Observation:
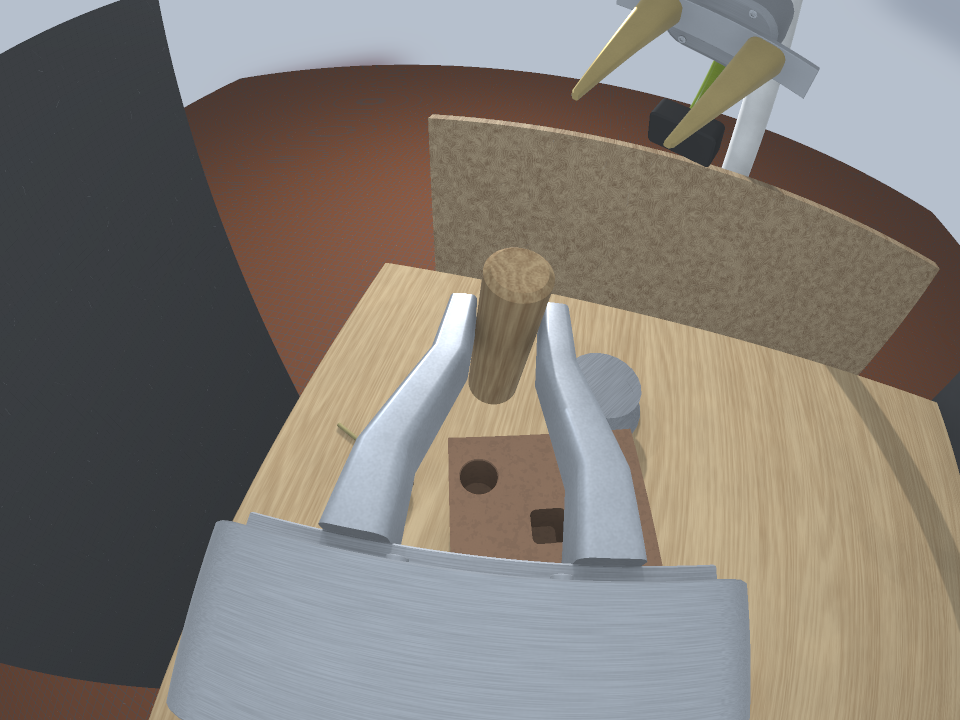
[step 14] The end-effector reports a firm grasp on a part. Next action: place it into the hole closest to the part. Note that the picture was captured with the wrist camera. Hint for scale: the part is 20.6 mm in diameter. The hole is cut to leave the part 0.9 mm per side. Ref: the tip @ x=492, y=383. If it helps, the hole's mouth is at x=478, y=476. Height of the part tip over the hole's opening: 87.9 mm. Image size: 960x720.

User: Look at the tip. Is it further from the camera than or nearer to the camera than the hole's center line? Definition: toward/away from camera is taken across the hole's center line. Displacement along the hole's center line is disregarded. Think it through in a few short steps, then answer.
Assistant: Tip at x=492, y=383, hole at x=478, y=476
Gap along the axis ≈ 87.9 mm
Pushed straight in, it lands at x=485, y=471
Its miss has a component of 5.7 px further from the camera
Scale that way ≈ 1.52 px/mm
Offset = 5.7 / 1.52 = 3.8 mm
Final answer: further
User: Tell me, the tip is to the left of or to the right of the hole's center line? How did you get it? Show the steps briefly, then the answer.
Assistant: Tip at x=492, y=383, hole at x=478, y=476
Gap along the axis ≈ 87.9 mm
Pushed straight in, it lands at x=485, y=471
Its miss has a component of 5.7 px to the right
Scale that way ≈ 1.69 px/mm
Offset = 5.7 / 1.69 = 3.4 mm
Final answer: right
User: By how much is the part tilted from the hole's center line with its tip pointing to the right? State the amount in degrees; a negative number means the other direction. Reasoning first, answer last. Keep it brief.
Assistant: Tip at x=492, y=383
50 mm back along its center line: x=508, y=317
If it were straight, that would be at x=499, y=295
The difference has a component of 10.6 px to the right
At about 3.03 px/mm, that's 10.6 / 3.03 = 3.5 mm
Its top leans asin(3.5 / 50) = 4° that way, so its tip points to the left
Final answer: -4
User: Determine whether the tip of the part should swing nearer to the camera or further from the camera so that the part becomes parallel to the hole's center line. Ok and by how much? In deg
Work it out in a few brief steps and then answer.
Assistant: If it were straight, the part would be seen about 36° from end-on
It's seen about 26° from end-on
Its top leans 36 - 26 = 10° nearer to the camera, so its tip points further from the camera
Final answer: nearer, 10 degrees
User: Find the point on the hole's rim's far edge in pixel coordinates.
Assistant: x=480, y=459
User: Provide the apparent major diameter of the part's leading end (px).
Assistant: 39 px
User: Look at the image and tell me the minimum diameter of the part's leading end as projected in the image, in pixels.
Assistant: 35 px
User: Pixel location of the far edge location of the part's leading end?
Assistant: x=493, y=366
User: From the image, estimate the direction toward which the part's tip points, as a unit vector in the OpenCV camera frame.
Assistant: [-0.07, 0.47, 0.88]
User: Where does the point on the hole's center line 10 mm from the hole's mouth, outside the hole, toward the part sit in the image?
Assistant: x=479, y=469
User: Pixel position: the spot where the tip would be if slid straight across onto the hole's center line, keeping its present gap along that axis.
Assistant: x=483, y=390
